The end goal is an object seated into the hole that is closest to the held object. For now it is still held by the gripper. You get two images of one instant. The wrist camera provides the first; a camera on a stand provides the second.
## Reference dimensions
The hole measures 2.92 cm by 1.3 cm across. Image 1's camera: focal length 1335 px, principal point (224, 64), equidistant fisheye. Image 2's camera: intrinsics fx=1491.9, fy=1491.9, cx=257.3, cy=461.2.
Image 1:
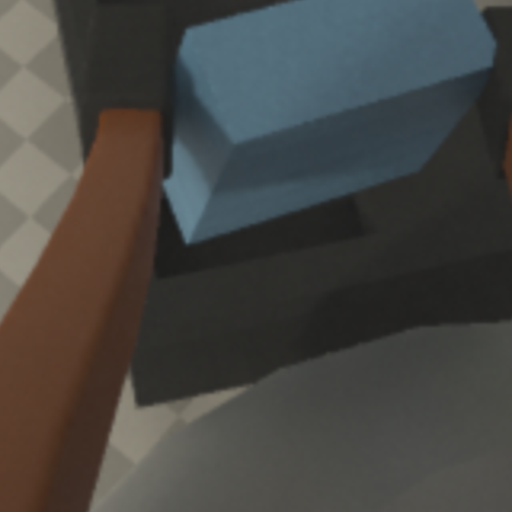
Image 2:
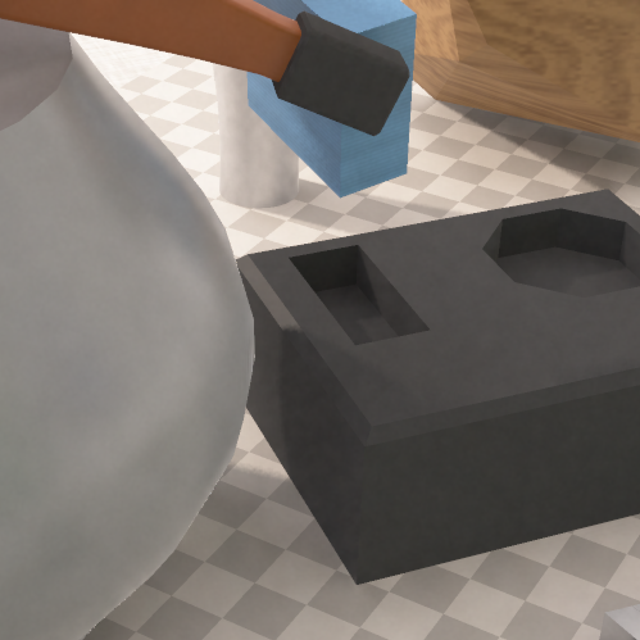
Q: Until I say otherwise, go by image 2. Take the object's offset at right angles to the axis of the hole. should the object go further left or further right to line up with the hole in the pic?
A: further right
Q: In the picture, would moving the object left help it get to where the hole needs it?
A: No
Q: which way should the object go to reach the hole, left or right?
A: right
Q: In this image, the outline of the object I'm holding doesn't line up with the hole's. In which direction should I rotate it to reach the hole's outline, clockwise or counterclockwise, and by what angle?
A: Clockwise, 9°.
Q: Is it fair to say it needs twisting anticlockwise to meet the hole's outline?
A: No
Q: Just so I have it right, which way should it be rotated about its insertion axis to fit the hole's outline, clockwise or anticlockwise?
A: Clockwise
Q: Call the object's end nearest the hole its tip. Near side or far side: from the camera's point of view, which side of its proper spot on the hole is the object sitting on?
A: Near side
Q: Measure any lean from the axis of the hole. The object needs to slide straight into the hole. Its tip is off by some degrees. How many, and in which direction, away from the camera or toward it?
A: 9 degrees, away from the camera.
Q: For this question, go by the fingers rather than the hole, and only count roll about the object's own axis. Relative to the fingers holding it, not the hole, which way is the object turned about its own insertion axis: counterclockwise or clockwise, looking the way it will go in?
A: Counterclockwise
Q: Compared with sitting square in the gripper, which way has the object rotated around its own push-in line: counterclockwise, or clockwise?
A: It has rotated counterclockwise, by 22 degrees.
